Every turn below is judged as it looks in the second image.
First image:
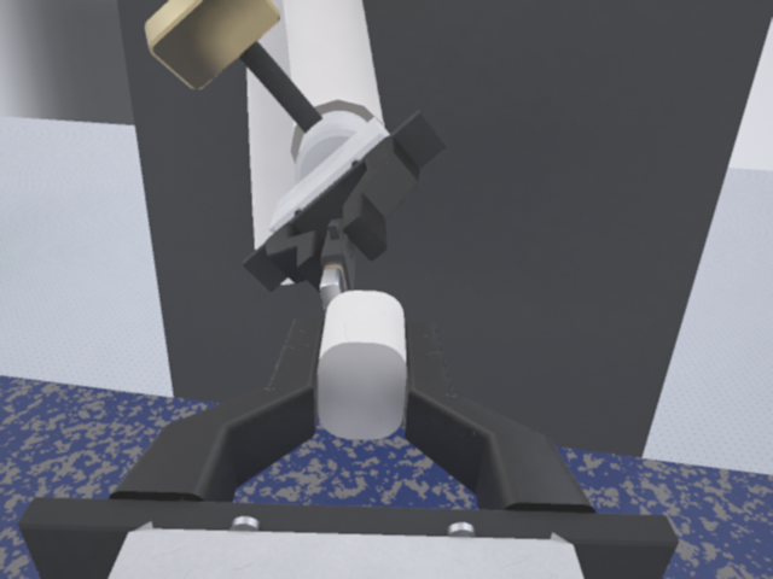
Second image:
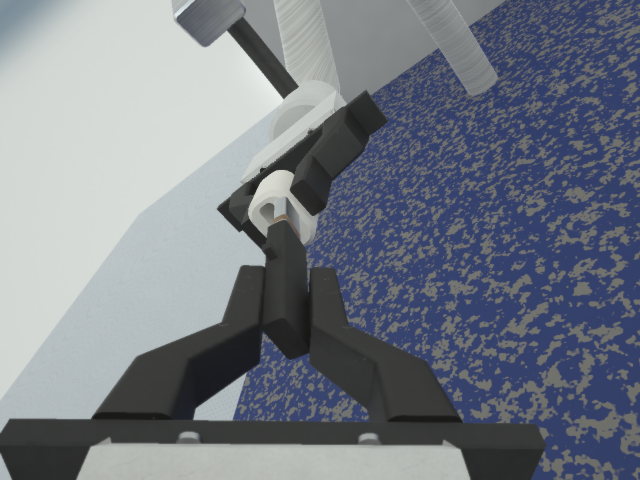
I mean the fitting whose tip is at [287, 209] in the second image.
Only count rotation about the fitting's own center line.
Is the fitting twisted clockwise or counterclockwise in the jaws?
Counterclockwise
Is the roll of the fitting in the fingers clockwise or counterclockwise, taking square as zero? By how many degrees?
31° counterclockwise
